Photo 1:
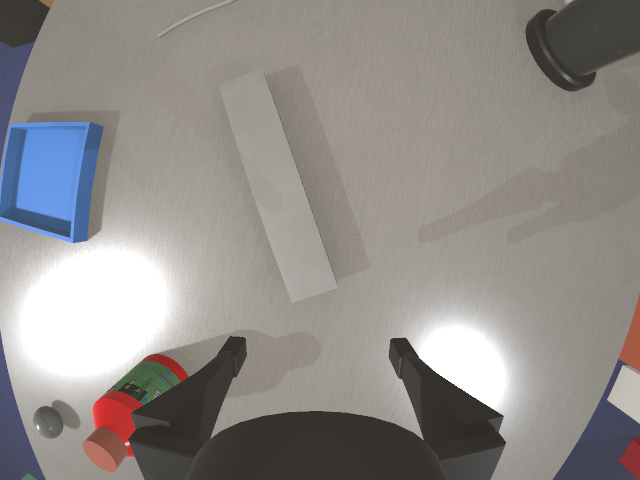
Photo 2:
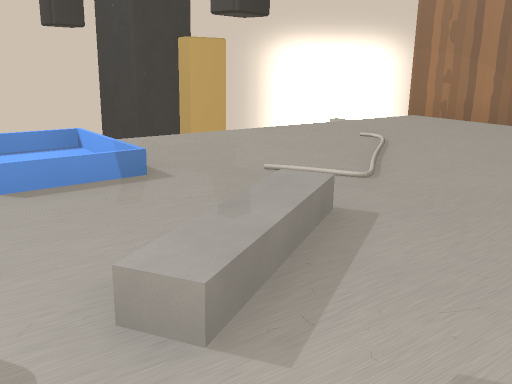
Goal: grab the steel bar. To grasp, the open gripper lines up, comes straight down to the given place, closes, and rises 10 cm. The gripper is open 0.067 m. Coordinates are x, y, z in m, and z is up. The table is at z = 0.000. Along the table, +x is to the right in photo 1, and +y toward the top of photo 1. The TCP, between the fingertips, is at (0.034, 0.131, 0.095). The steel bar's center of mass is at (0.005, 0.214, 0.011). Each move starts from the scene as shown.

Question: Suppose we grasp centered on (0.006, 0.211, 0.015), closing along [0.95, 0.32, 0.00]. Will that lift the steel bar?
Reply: Yes

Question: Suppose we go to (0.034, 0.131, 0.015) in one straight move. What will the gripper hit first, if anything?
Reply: Nothing

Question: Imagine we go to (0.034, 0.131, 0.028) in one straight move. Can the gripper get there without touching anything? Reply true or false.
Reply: true

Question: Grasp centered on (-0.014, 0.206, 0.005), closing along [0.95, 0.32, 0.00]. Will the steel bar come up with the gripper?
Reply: No

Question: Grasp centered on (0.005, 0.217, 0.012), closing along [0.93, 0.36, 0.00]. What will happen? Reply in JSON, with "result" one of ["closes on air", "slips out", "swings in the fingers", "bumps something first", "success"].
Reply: {"result": "success"}

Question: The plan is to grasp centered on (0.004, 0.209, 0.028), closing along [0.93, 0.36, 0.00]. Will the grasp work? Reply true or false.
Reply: false
